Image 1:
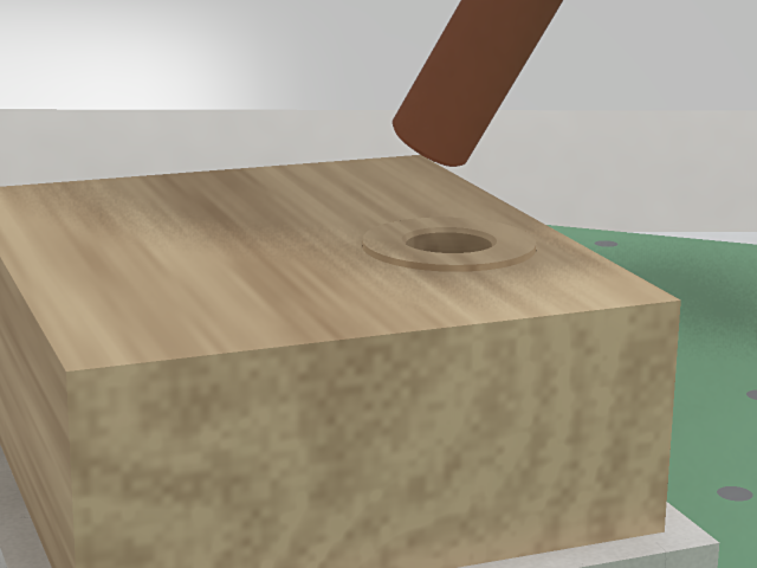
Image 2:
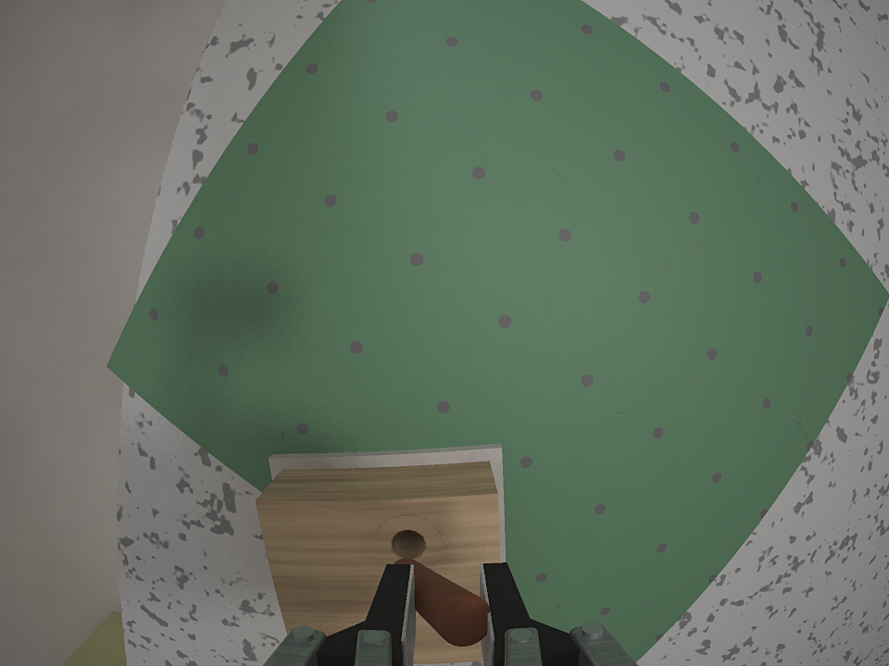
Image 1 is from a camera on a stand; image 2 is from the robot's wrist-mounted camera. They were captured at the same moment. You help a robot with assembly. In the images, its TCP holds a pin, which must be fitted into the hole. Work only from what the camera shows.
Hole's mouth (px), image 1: (449,239)
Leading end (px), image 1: (426,145)
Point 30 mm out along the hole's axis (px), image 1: (454,49)
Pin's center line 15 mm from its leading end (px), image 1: (475,62)
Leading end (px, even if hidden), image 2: (406,574)
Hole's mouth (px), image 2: (408,545)
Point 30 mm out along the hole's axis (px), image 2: (402,587)
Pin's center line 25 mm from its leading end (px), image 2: (419,585)
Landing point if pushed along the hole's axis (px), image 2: (408,554)
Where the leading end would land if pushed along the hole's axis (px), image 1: (424,241)
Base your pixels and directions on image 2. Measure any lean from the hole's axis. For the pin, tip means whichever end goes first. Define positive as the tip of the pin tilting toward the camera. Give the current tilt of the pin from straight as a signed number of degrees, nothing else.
-26
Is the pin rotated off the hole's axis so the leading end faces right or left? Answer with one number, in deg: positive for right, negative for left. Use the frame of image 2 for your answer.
-11
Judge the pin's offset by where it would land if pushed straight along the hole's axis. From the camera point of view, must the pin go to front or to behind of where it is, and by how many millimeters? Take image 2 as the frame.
To front, 4 mm
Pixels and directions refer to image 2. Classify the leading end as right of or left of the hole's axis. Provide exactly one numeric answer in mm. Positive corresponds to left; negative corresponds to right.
0
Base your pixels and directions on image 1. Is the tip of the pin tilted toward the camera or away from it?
away
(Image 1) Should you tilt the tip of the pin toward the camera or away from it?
toward
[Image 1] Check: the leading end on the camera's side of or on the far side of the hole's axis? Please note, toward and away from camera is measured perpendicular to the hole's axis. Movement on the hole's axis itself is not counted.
Camera's side
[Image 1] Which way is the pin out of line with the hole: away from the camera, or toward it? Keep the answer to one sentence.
It is out of line toward the camera.
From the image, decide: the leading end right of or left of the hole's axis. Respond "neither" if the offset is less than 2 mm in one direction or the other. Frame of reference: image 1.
Left
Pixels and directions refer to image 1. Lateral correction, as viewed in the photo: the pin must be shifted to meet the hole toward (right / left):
Right
